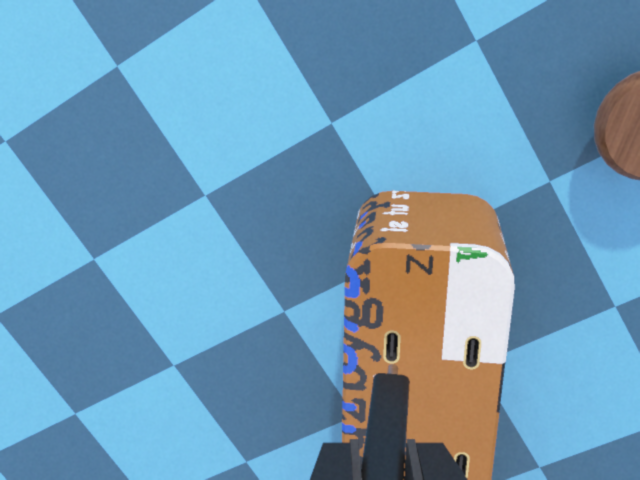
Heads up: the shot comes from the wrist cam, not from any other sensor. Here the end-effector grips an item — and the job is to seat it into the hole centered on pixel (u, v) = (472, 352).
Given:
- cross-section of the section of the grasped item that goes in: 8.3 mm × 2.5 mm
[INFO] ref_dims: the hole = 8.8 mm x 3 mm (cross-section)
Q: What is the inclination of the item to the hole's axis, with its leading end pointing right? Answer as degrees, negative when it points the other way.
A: 2
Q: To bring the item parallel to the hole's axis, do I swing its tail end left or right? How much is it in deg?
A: Right, 2°
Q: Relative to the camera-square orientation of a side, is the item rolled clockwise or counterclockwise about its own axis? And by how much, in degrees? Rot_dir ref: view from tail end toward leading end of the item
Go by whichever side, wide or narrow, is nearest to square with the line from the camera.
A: Counterclockwise, 2°
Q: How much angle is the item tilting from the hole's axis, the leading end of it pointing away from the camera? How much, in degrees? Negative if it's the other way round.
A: -3
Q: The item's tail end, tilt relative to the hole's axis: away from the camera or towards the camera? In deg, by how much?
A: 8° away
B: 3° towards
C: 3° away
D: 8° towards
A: C
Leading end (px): x=392, y=377
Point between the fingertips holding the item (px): x=381, y=465
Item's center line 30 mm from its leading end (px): x=383, y=466
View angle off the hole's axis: 32°
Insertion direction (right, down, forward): [0.13, -0.39, 0.91]
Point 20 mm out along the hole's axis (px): x=478, y=399
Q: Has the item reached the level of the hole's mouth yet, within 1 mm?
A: No
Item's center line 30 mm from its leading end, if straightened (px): x=387, y=460
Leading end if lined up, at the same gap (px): x=476, y=382
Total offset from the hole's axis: 19.9 mm
